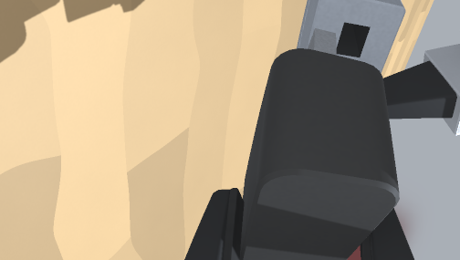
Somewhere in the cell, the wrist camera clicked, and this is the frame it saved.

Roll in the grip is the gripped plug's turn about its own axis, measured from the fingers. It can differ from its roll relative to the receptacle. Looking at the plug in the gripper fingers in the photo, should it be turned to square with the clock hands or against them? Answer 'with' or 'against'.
against
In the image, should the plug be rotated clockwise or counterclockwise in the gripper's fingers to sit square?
counterclockwise
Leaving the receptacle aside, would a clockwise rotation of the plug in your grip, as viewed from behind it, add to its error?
Yes
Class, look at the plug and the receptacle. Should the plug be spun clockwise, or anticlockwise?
anticlockwise
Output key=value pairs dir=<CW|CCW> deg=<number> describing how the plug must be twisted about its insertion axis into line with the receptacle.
dir=CCW deg=5
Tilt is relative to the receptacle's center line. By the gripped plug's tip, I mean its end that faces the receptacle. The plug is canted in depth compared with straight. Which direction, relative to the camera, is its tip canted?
Toward the camera
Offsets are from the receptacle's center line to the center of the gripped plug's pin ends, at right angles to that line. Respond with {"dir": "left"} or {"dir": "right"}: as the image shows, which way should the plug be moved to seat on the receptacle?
{"dir": "right"}
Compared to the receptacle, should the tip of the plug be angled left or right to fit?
Left.
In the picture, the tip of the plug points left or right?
right
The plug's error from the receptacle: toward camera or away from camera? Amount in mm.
Toward camera, 2.6 mm.
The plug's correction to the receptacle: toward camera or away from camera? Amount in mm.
Away from camera, 2.6 mm.
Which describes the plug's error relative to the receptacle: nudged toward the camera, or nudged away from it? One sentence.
It's nudged toward the camera.
